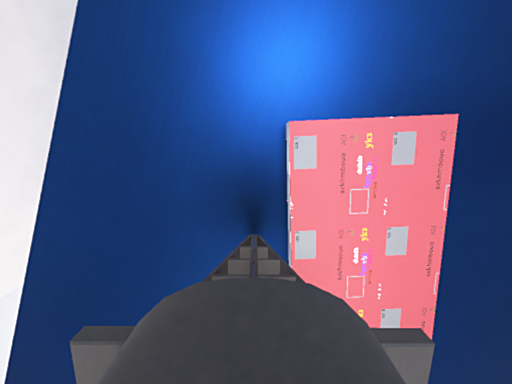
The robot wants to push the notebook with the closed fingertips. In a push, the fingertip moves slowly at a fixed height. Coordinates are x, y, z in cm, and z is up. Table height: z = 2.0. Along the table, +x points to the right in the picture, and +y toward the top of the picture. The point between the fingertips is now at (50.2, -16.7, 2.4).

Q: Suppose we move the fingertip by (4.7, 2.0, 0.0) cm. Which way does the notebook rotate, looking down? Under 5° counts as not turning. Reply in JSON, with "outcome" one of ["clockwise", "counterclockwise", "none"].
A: {"outcome": "clockwise"}
